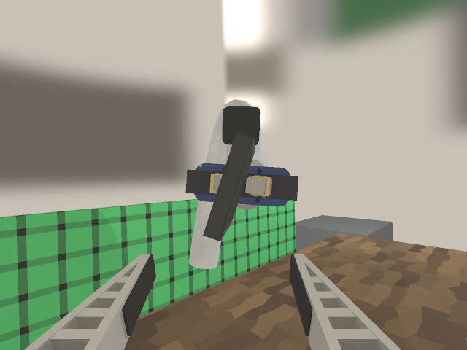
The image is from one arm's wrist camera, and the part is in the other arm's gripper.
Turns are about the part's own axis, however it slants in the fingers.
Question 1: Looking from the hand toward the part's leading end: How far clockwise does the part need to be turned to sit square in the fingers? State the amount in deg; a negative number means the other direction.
14
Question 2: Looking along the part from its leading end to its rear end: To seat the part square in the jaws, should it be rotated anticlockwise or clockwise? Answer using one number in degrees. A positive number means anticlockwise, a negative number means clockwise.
14
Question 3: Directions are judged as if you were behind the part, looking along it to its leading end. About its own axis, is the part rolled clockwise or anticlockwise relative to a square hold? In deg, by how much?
Anticlockwise, 14°
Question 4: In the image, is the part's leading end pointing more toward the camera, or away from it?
Toward
